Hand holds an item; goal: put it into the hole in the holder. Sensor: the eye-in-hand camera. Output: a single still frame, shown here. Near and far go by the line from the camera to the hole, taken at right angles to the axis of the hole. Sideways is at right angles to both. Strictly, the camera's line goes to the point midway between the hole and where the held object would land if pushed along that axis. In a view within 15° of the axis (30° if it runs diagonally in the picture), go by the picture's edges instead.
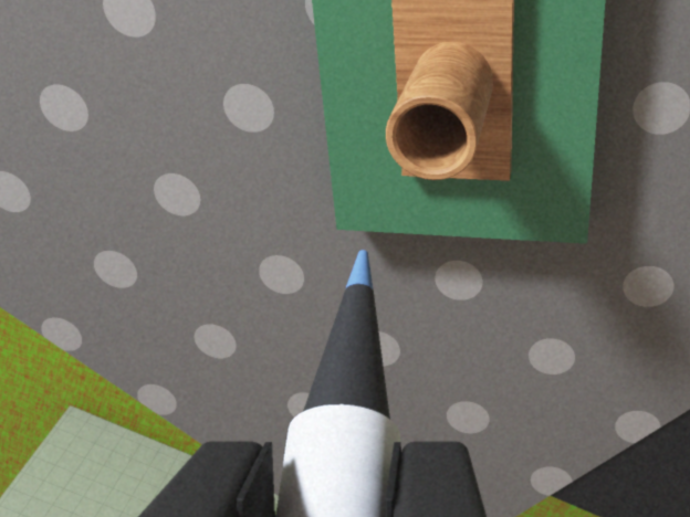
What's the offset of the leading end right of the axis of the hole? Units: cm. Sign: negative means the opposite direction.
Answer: -0.42
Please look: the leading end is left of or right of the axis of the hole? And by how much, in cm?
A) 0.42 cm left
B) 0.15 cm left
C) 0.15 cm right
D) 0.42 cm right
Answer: A
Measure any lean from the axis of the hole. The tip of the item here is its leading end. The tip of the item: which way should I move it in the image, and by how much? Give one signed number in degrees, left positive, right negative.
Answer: -12.5°
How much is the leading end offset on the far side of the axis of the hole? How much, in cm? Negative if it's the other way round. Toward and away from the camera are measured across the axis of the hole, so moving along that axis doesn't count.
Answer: -0.98
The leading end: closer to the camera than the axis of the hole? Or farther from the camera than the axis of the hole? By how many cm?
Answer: closer, 0.98 cm
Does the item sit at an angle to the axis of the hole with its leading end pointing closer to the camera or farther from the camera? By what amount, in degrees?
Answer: closer, 11.8 deg
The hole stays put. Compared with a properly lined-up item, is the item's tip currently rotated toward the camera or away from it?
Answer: The tip is rotated 11.8° toward the camera.
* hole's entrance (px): [430, 139]
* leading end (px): [363, 253]
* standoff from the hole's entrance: 7.07 cm
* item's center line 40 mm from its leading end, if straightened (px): [297, 408]
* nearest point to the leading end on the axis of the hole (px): [369, 301]
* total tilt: 17.1 deg
